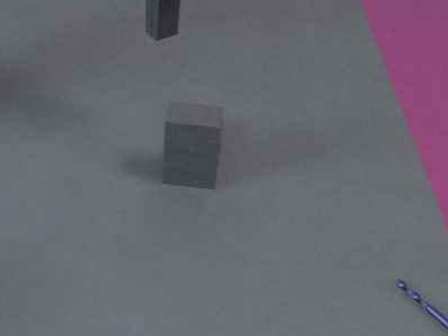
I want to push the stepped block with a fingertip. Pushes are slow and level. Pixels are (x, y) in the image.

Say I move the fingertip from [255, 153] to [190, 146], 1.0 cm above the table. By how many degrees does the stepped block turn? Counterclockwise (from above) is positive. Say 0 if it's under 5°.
42
